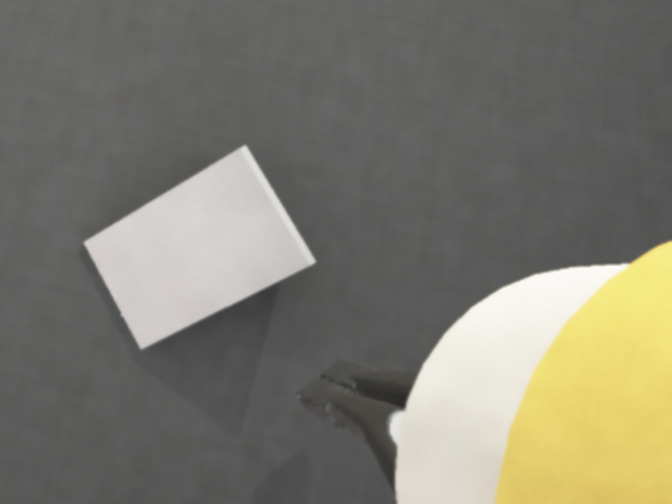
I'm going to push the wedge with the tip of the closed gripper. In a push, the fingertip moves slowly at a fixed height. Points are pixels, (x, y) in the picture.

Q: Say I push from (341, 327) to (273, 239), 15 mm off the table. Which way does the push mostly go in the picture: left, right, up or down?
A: up

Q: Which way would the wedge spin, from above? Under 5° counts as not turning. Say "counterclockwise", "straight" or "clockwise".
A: counterclockwise
